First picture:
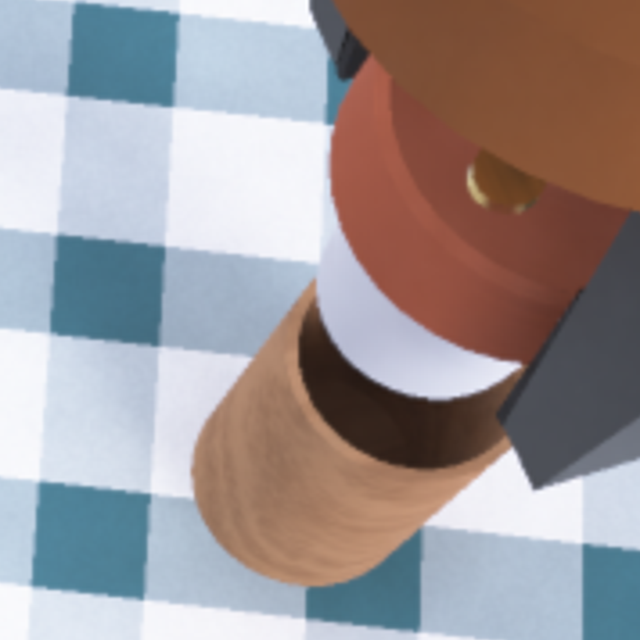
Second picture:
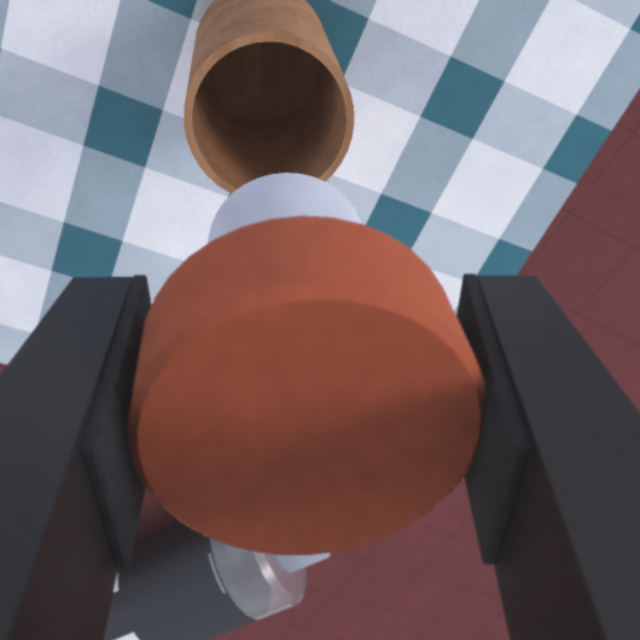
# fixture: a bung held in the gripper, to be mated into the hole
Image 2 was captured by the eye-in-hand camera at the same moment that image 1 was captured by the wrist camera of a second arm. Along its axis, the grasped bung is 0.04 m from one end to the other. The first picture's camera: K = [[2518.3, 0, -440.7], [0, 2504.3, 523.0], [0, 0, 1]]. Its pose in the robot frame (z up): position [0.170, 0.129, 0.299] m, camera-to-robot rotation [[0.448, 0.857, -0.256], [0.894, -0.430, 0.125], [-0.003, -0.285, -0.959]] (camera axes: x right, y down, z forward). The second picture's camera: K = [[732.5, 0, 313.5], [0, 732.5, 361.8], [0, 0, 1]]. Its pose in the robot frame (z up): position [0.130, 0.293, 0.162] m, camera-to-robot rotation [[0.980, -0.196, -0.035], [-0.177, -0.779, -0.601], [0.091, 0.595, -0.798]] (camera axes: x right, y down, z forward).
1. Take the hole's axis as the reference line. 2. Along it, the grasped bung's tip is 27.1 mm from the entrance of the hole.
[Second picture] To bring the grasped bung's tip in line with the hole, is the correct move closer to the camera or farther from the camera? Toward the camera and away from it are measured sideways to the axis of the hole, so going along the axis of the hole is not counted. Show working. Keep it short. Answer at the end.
The second picture: tip at (286, 247), hole at (270, 123)
The first picture: tip at (428, 293), hole at (414, 359)
Let g be the gap along the axis, d the offset away from the second picture's camera, and s the offset to the right in the second picture
s ≈ 0.1 mm
In the second picture it looks 16.5 mm out along the axis: 0.32 g + 0.95 d = 16.5
In the first picture it looks 5.7 mm out along the axis: 0.46 g - 0.81 d - 0.37 s = 5.7
Solving: g = 27.0 mm, d = 8.3 mm
So: closer
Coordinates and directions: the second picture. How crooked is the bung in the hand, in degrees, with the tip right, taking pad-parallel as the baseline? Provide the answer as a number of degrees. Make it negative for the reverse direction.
-5
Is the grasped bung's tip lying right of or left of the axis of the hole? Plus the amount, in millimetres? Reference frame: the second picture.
right, 0.1 mm
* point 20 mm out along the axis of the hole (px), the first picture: (478, 290)
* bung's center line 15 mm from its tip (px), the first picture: (482, 232)
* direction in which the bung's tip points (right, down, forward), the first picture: [0.00, 0.28, 0.96]
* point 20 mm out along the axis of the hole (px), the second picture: (276, 171)
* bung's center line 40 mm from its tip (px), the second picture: (311, 442)
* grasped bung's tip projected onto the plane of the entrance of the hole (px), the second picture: (276, 171)
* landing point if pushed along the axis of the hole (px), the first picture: (345, 387)
